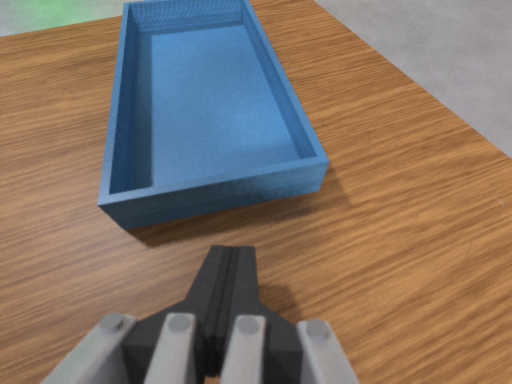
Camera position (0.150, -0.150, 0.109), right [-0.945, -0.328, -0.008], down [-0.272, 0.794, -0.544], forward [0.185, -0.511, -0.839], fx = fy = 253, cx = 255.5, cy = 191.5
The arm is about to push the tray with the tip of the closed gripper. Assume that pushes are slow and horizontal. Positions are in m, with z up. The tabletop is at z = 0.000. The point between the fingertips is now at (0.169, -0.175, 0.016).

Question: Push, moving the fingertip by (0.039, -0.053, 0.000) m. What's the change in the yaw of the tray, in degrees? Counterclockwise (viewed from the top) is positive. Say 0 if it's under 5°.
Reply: 0
